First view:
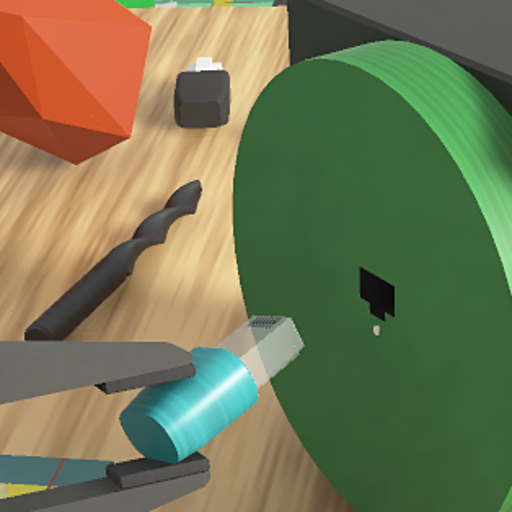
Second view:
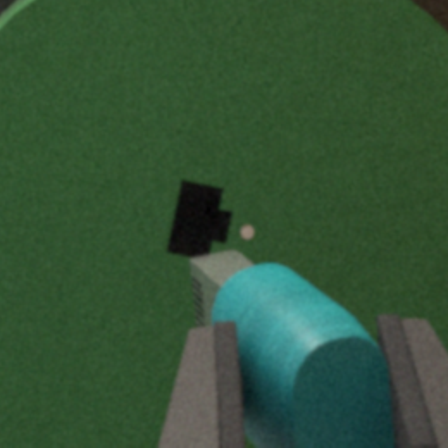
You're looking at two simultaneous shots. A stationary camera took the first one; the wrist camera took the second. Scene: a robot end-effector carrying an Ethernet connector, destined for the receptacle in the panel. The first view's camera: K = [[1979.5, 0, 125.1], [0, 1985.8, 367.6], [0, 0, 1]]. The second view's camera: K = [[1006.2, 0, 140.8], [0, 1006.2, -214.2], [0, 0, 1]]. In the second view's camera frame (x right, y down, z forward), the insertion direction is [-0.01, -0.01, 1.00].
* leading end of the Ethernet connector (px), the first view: [279, 329]
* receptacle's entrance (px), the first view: [376, 291]
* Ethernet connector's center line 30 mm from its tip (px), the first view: [170, 419]
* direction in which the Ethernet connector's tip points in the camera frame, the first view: [0.71, -0.57, 0.41]
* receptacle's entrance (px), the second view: [194, 220]
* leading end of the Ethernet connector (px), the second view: [216, 298]
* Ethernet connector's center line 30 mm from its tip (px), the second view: [319, 395]
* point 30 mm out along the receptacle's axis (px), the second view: [210, 323]
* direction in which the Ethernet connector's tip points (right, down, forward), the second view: [-0.30, 0.13, 0.94]
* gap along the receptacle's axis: 23 mm
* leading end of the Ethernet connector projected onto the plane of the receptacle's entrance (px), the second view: [203, 224]
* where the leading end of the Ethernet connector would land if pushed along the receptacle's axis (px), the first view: [376, 298]
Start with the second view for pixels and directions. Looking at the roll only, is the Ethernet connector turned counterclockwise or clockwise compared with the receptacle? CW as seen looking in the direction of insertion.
counterclockwise
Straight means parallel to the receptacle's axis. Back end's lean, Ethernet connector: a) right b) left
a
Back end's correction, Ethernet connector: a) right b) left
b
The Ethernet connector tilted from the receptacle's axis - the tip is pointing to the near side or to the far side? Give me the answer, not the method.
far side
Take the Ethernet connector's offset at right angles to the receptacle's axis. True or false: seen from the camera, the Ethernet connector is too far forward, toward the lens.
False
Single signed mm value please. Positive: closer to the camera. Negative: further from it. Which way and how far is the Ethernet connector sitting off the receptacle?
-1
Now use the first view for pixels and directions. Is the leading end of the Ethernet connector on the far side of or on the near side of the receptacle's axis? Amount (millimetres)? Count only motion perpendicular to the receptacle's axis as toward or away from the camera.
far side, 1 mm
